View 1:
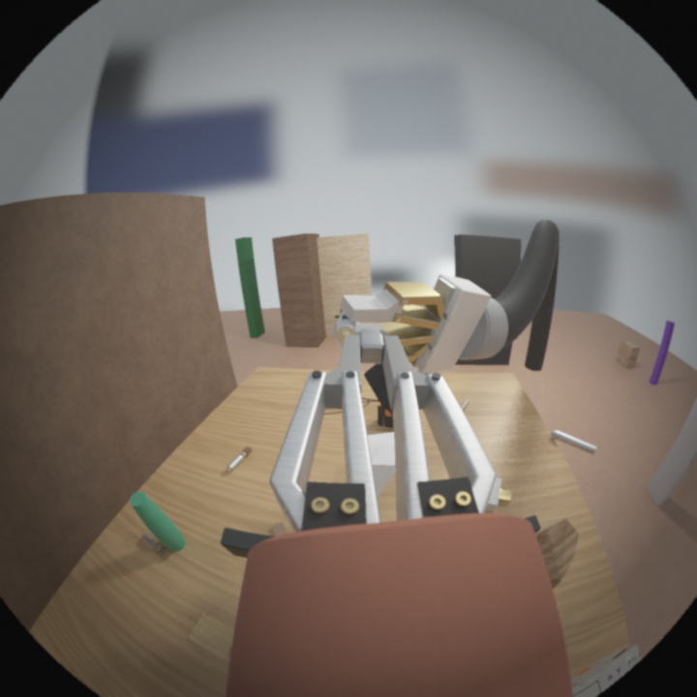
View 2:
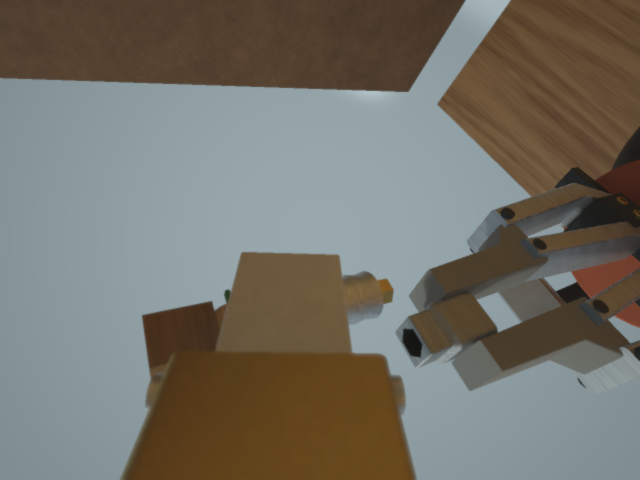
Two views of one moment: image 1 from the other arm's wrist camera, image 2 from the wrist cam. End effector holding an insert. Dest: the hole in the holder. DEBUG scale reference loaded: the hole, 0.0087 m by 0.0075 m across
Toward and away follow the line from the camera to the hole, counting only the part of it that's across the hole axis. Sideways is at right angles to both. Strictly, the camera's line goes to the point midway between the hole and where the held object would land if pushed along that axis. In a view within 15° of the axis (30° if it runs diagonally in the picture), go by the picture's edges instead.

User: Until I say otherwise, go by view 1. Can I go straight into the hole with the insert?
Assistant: No. Swing the insert's back end 4 degrees toward the camera, pivoting on its tip. Shift the insert 15.3 mm right and 2.3 mm toward the camera. Then push it straight in.
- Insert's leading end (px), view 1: (346, 339)
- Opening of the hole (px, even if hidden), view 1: (369, 335)
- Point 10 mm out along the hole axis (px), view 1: (368, 328)
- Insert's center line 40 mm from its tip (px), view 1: (346, 318)
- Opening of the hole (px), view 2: (411, 342)
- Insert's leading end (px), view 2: (385, 290)
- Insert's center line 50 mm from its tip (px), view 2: (204, 334)
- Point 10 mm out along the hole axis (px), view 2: (381, 354)
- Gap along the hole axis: 0.9 mm
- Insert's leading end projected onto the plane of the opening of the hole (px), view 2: (388, 289)
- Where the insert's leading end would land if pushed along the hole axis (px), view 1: (345, 339)
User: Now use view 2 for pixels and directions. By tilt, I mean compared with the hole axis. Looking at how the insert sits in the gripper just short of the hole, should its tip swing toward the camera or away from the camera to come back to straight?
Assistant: Its tip should swing 4° toward the camera.
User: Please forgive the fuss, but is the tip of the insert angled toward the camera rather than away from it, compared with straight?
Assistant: No
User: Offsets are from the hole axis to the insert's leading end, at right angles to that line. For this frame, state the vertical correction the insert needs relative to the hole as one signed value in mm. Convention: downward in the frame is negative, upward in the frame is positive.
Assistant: -15.4 mm
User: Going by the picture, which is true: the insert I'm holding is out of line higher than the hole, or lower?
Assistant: higher
